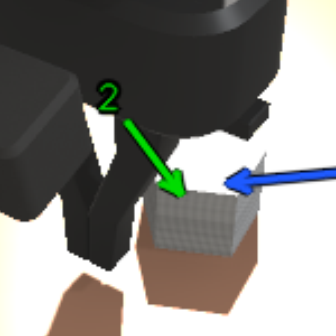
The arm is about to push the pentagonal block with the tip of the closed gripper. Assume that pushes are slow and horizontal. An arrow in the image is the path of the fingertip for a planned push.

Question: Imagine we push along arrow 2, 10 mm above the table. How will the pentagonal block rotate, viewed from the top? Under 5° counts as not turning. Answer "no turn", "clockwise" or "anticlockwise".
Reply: anticlockwise
